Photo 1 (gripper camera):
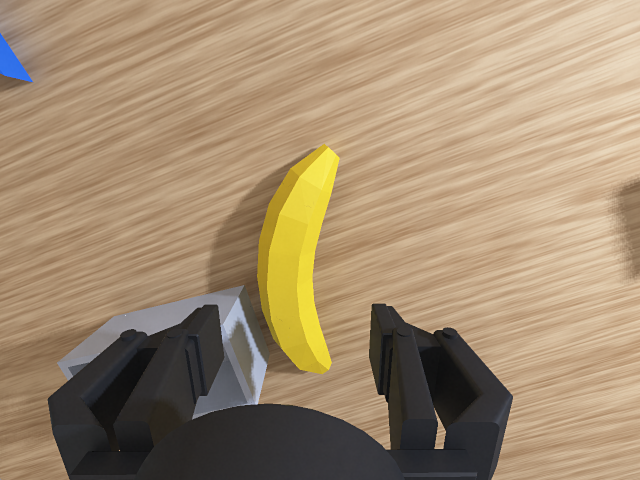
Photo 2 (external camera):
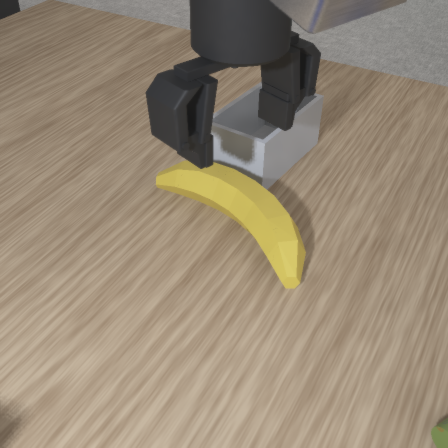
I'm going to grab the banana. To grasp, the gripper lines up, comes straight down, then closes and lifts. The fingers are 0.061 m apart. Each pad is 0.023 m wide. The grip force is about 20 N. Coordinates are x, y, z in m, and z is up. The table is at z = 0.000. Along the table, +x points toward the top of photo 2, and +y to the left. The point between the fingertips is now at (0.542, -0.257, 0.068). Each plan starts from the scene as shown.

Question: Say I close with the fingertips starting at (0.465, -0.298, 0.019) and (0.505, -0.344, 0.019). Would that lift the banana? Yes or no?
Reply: No

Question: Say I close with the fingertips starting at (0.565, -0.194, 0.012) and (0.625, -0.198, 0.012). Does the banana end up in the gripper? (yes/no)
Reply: no

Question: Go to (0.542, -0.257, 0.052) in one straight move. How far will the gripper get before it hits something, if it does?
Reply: All the way
